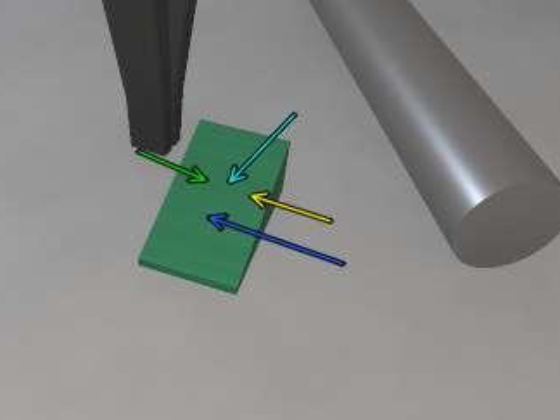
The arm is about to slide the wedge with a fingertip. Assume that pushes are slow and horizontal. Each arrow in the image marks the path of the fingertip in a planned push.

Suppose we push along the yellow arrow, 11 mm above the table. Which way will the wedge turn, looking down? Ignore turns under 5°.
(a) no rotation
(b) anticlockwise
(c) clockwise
a

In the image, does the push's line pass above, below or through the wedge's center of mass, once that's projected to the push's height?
Through it

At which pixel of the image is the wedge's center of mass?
[223, 196]

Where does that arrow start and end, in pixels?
From [330, 221] to [252, 196]
